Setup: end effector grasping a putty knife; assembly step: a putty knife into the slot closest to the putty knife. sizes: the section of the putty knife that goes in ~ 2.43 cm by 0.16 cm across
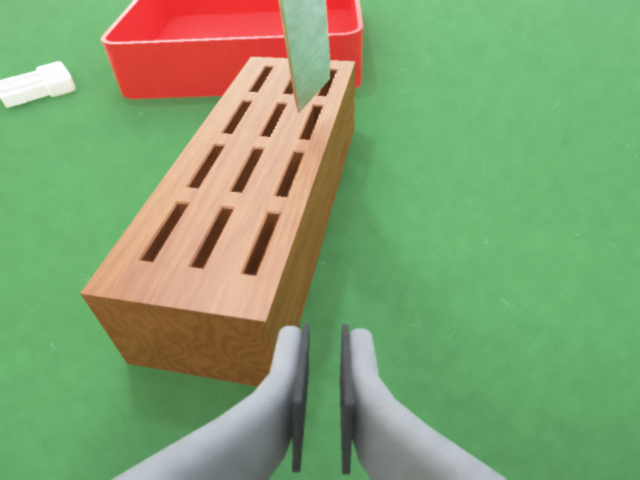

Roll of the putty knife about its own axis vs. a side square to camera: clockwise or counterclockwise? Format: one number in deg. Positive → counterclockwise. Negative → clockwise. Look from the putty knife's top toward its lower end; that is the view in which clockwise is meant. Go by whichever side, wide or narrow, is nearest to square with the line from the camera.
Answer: -36
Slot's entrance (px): [311, 121]

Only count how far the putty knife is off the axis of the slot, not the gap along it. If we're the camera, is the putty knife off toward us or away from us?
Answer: away from us
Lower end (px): [314, 95]
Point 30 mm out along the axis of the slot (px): [306, 48]
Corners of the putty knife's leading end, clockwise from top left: [328, 78], [330, 78], [299, 113], [297, 112]

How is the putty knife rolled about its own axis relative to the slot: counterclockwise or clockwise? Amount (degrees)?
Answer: 20 degrees clockwise

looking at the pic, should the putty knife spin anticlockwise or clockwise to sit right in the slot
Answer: anticlockwise
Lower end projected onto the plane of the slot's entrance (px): [315, 118]

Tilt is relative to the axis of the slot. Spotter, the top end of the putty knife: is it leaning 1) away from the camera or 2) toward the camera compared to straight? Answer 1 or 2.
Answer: 2

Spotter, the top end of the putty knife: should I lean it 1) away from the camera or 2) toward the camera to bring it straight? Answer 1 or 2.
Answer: 1
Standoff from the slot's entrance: 1.05 cm
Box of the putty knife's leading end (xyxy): [297, 78, 330, 113]

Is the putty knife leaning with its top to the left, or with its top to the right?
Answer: Top to the left

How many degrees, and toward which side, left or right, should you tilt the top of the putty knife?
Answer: 3 degrees, right
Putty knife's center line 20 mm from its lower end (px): [309, 49]
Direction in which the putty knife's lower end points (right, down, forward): [0.08, 0.56, 0.82]
